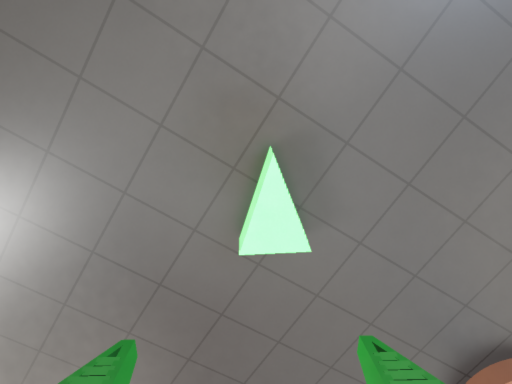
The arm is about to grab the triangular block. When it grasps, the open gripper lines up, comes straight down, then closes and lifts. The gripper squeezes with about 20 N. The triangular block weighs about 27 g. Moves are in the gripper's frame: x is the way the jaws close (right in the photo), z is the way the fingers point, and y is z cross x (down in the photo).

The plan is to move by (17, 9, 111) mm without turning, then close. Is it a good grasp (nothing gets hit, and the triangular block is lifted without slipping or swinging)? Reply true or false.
true

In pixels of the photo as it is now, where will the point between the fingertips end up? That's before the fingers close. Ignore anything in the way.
(274, 221)

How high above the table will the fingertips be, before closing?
8 mm
